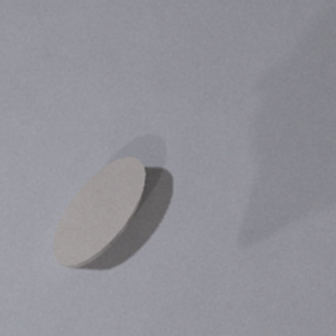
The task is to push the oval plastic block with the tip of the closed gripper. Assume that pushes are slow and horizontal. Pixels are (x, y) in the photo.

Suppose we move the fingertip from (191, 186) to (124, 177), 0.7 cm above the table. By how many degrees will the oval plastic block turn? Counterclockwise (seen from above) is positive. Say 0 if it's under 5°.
24

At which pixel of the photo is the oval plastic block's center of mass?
(100, 212)

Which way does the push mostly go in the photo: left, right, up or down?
left
